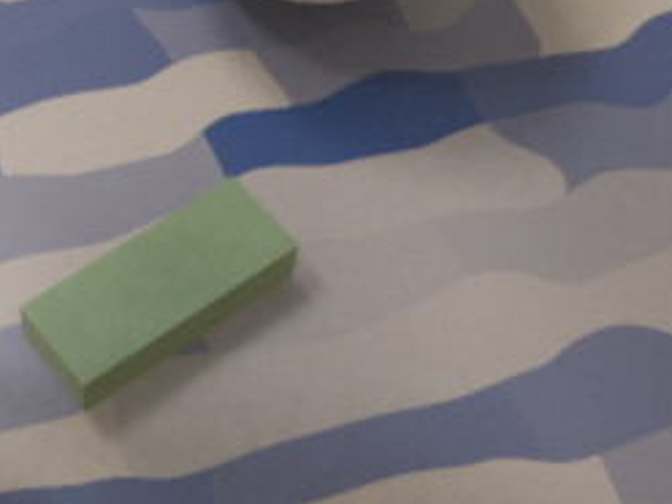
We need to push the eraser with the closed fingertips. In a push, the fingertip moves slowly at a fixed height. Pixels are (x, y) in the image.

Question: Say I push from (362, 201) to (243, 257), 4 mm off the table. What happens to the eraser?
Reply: It slides along with almost no turn.
